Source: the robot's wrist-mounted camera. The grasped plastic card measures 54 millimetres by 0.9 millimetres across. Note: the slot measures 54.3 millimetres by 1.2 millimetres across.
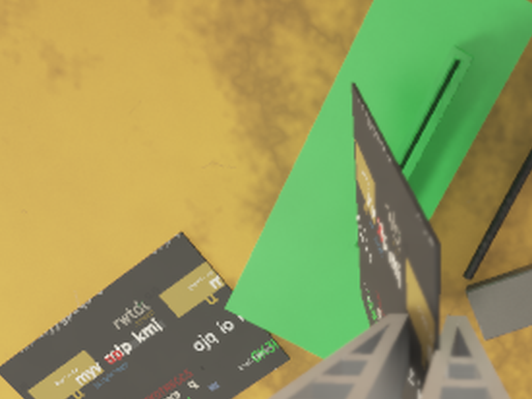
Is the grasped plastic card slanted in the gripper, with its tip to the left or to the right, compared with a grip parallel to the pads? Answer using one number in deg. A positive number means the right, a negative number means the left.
-18
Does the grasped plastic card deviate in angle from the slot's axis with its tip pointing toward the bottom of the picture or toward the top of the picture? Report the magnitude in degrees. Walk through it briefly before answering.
Tip at (357, 195)
50 mm back along its center line: (394, 294)
If it were straight, that would be at (305, 254)
The difference has a component of 45.0 px toward the bottom of the picture
At about 5.18 px/mm, that's 45.0 / 5.18 = 8.7 mm
Its back end leans asin(8.7 / 50) = 10° that way, so its tip points toward the top of the picture
Final answer: up, 10 degrees
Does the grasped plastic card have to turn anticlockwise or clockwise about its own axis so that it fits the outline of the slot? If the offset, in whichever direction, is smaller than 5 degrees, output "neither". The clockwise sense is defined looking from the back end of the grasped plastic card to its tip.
clockwise
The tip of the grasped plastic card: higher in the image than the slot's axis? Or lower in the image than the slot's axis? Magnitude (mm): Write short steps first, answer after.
Tip at (357, 195), slot at (406, 157)
Gap along the axis ≈ 13.5 mm
Pushed straight in, it lands at (367, 184)
Its miss has a component of 27.2 px toward the bottom of the picture
Scale that way ≈ 3.92 px/mm
Offset = 27.2 / 3.92 = 6.9 mm
Final answer: lower, 6.9 mm
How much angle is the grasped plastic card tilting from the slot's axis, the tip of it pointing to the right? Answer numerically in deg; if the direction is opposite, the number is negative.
-18
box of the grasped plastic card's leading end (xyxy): [351, 88, 363, 289]
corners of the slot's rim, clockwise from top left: (453, 62), (458, 65), (363, 244), (359, 241)
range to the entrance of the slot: 20.4 cm
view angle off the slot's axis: 12 degrees
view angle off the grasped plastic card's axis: 23 degrees
